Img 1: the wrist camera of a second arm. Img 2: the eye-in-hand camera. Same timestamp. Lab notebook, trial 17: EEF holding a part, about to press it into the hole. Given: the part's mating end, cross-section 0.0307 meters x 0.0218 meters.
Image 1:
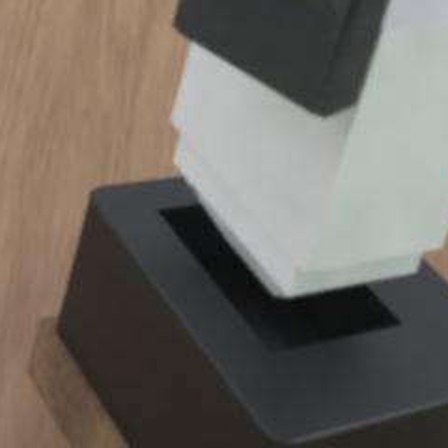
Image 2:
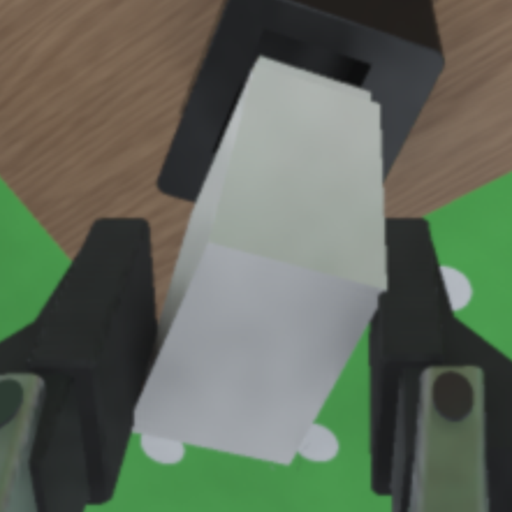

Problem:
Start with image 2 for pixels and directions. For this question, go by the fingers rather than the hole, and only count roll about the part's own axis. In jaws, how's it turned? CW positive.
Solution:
+20°
